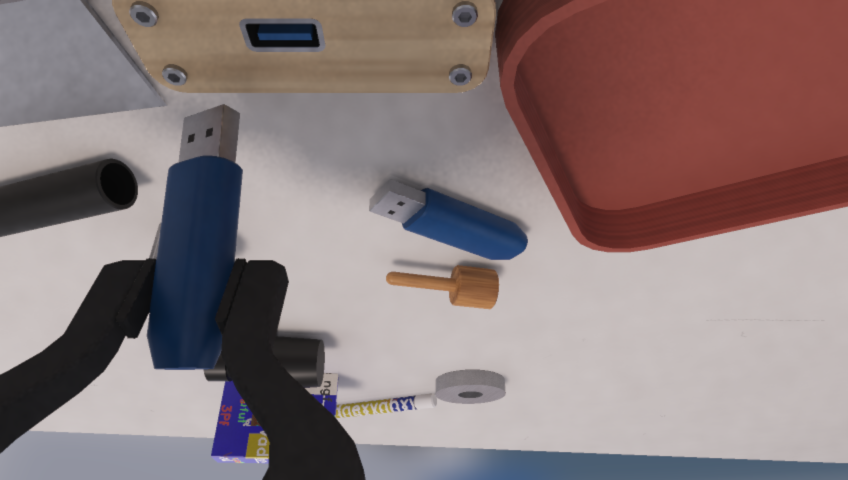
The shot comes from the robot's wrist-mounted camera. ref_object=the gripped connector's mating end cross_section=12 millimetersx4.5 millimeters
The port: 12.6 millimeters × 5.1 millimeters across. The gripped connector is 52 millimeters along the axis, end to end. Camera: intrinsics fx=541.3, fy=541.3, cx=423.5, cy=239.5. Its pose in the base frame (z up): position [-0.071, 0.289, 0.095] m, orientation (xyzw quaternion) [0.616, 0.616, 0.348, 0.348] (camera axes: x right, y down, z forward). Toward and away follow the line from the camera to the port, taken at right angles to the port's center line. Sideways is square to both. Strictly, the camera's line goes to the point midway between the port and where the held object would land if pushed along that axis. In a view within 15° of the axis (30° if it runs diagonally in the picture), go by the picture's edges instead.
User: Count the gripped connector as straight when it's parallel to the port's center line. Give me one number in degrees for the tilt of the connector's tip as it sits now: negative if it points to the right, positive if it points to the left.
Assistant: +7°

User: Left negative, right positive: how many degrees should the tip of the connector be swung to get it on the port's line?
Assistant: 7°

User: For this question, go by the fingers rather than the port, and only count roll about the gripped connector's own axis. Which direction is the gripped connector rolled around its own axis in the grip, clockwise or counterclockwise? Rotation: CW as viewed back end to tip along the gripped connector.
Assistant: Counterclockwise

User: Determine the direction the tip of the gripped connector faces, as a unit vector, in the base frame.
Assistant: [-0.26, -0.01, -0.96]

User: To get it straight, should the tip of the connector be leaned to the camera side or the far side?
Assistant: Lean it 14° to the far side.

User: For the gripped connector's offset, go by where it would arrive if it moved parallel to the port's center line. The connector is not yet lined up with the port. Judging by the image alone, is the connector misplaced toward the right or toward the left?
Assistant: Toward the left

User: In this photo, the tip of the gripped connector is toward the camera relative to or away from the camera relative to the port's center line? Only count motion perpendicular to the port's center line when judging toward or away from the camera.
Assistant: Away

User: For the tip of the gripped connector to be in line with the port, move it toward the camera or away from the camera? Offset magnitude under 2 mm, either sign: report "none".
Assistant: Toward

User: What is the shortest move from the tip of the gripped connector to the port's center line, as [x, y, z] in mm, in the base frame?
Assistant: [-18.7, 18.9, 0.0]

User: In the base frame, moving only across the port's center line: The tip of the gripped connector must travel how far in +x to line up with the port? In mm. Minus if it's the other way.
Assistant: -18.7

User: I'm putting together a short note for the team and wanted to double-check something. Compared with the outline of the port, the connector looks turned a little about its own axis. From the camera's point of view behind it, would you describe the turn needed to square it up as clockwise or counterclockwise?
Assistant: Clockwise

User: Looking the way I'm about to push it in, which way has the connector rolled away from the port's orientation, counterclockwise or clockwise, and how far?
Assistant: Counterclockwise, 28°.

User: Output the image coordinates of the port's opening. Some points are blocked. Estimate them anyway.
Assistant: [283, 35]

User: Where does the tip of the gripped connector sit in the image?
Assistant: [211, 114]

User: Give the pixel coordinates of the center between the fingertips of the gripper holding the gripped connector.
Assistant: [200, 267]

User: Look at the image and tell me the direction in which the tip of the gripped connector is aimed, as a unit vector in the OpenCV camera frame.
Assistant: [-0.01, -0.96, 0.27]

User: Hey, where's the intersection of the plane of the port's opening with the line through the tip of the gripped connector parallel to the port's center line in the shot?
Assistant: [213, 110]
